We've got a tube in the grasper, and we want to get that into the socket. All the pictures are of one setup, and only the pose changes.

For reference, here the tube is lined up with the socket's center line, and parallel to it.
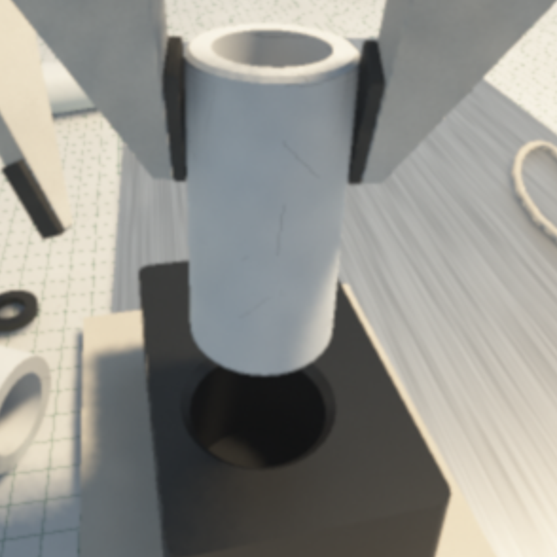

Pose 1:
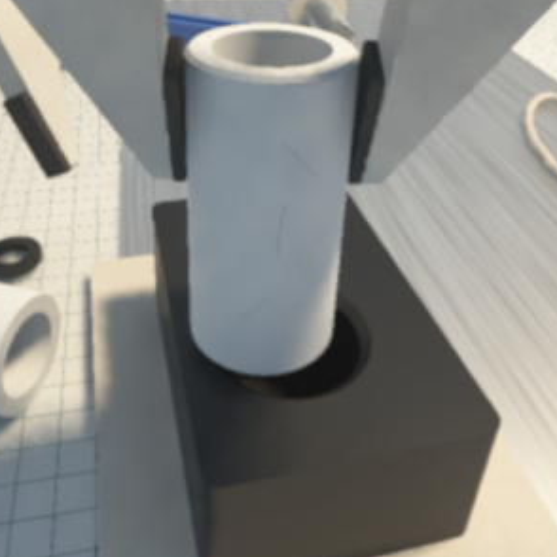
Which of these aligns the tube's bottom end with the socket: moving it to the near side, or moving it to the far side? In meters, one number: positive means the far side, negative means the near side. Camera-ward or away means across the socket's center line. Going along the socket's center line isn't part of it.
0.0005
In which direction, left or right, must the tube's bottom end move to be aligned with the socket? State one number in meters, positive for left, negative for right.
-0.0056

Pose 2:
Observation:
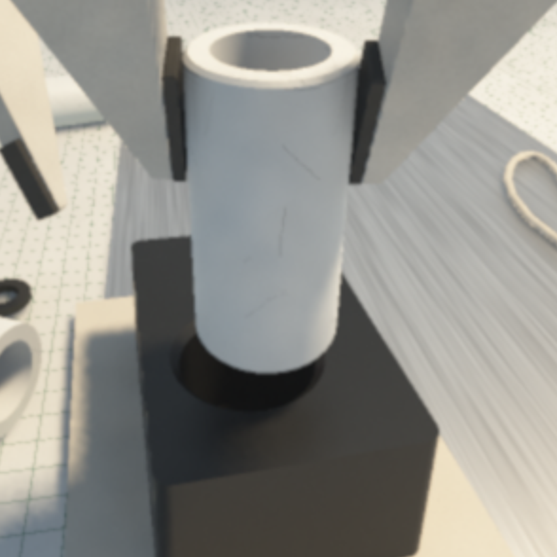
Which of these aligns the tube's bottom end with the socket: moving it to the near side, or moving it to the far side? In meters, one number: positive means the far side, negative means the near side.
0.0050
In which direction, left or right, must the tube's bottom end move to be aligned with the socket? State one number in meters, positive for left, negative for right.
0.0036

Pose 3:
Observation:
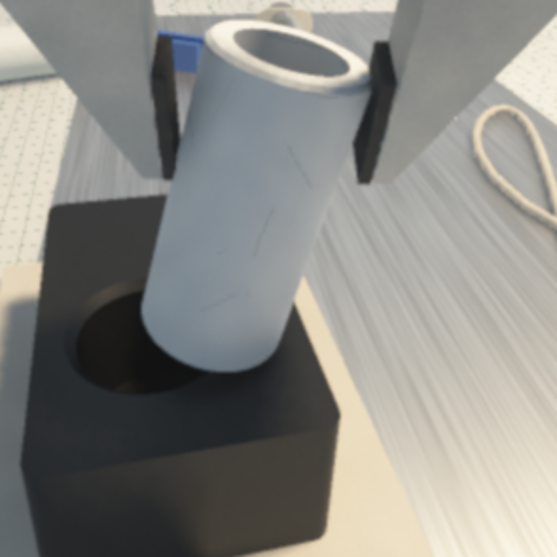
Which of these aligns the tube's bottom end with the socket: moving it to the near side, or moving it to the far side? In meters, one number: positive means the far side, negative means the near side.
0.0015
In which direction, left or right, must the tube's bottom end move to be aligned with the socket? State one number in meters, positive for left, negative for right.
0.0126

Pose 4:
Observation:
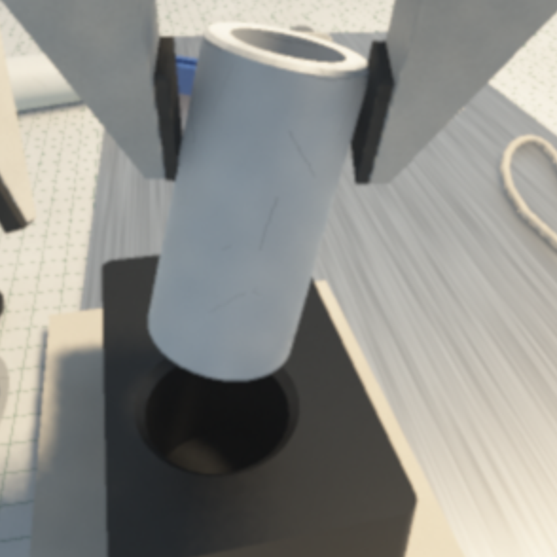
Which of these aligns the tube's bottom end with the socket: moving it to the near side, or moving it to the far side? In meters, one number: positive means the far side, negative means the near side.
-0.0021
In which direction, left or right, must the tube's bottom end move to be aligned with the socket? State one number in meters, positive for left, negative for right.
0.0006

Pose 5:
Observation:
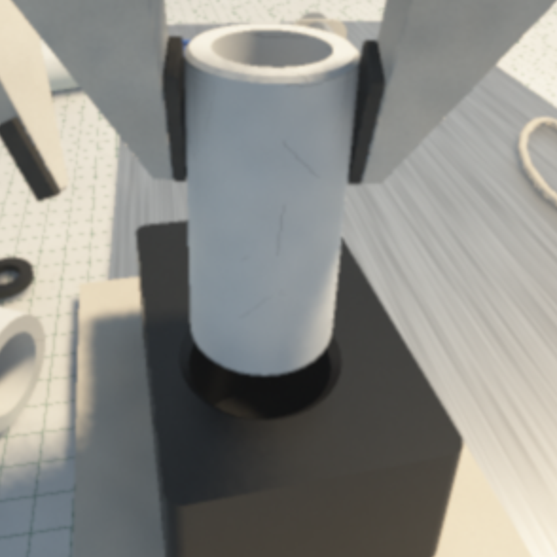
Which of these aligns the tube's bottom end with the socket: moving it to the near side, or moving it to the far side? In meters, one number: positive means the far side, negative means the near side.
0.0002
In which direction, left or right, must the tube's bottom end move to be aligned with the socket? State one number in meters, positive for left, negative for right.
-0.0001

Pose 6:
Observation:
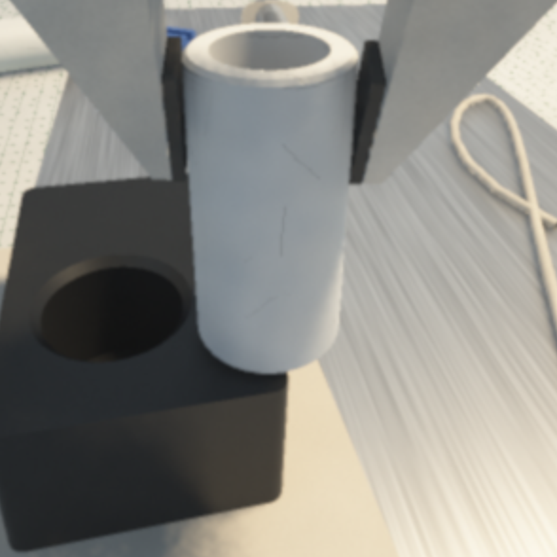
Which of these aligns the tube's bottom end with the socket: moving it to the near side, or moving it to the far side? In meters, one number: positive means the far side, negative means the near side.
0.0096
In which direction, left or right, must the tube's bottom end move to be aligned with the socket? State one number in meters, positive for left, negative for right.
0.0320

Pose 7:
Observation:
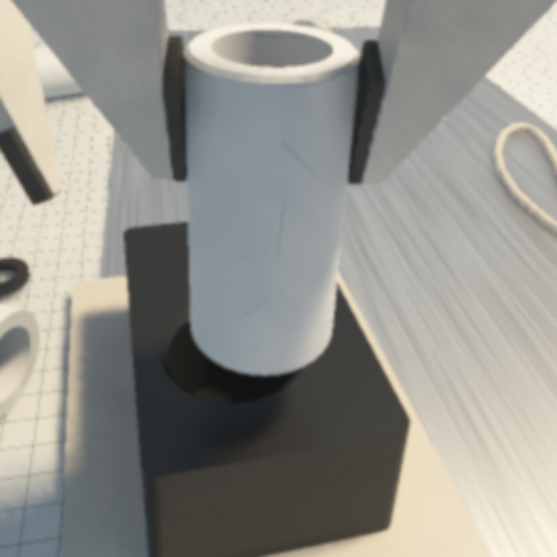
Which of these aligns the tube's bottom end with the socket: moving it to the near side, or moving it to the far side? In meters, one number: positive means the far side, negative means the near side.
0.0113
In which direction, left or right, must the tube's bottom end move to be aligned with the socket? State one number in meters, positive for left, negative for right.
0.0060
